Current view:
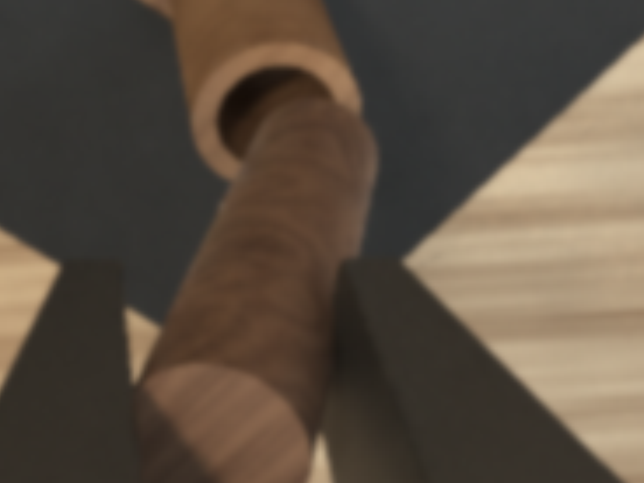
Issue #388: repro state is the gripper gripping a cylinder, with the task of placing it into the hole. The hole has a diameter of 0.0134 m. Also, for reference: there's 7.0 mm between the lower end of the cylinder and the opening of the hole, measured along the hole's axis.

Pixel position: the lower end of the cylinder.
(314, 157)
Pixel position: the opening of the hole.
(276, 118)
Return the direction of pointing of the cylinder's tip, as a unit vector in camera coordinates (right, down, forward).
[0.29, -0.30, 0.91]
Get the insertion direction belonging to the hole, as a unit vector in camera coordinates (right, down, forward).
[0.01, -0.51, 0.86]
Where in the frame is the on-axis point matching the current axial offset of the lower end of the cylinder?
(285, 151)
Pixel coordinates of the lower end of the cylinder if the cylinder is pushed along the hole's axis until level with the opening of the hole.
(303, 124)
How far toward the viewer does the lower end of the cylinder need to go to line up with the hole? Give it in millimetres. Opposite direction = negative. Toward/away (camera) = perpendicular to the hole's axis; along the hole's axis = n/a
1.7
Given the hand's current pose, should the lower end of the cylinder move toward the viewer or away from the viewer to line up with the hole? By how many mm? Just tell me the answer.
toward, 1.7 mm
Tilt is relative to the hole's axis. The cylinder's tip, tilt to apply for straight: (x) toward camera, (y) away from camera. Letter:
x
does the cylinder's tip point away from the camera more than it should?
yes
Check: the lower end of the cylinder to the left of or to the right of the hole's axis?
right
